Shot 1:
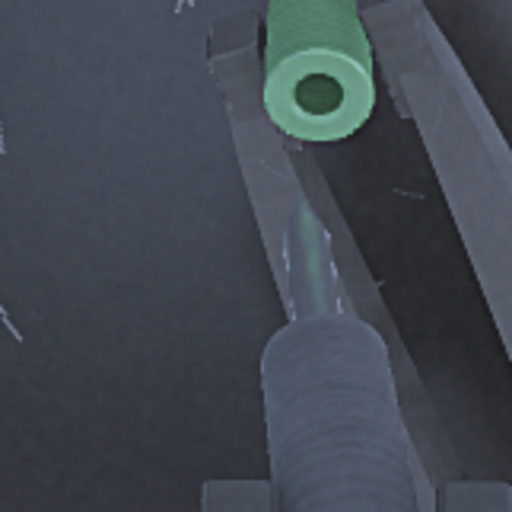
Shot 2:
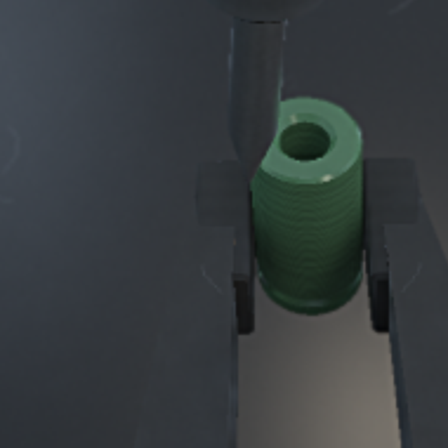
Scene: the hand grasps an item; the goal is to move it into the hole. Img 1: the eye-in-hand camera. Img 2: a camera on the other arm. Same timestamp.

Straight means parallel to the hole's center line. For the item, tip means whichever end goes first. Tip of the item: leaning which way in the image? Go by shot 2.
Left
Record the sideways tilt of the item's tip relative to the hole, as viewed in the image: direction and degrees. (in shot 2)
Left, 5°
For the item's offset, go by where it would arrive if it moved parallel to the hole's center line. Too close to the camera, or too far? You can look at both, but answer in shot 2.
Too close.
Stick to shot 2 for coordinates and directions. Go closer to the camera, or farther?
Farther.
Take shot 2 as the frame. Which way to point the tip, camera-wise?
Toward the camera.
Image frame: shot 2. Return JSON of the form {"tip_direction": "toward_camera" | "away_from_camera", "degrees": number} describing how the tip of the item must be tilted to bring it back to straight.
{"tip_direction": "toward_camera", "degrees": 2}
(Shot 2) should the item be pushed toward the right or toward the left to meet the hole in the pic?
toward the right
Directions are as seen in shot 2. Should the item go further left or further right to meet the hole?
right
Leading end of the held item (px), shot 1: [299, 195]
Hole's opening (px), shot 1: [318, 97]
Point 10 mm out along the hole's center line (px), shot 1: [319, 144]
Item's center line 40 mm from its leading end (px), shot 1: [335, 433]
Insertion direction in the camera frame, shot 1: [0.07, -0.43, 0.90]
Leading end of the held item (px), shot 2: [249, 180]
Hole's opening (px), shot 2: [304, 136]
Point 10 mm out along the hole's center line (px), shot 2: [302, 74]
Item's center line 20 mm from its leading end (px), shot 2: [257, 46]
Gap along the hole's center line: 4.2 mm
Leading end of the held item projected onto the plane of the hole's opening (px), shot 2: [251, 206]
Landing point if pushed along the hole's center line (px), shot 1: [299, 175]
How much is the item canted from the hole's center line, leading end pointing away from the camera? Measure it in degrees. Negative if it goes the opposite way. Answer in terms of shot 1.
0
